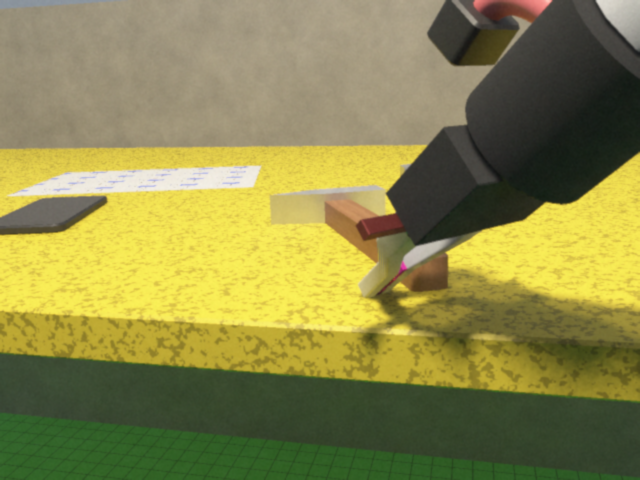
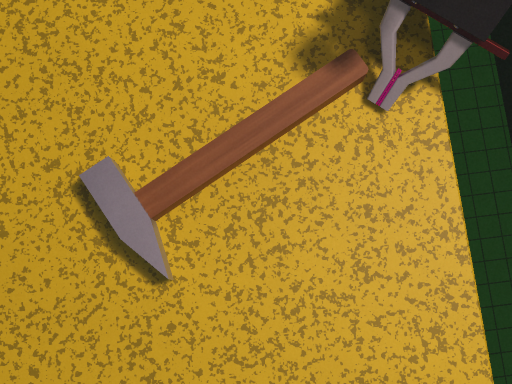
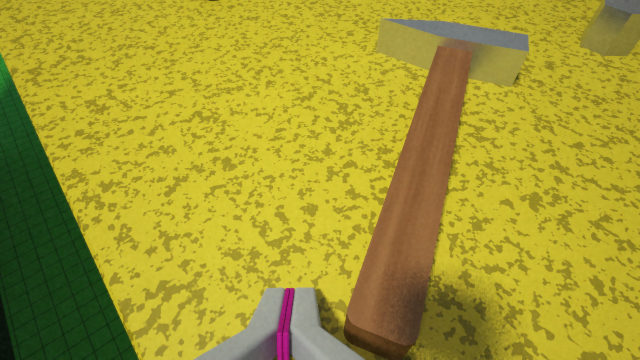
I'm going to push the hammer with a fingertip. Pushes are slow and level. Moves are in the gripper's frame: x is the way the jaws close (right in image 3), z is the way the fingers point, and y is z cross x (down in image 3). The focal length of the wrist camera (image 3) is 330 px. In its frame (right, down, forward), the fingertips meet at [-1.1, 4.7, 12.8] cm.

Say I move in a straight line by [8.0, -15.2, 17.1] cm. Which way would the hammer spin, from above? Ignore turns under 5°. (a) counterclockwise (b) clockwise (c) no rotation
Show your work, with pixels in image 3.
The push goes from [290, 299] to [396, 33].
In image 3, it goes mostly up.
The center of mass is at [456, 59]. Projected to the push's height, it's at [452, 70].
The push's line passes left of the center of mass.
Pushing up, left of the center of mass, turns it clockwise.
Answer: b
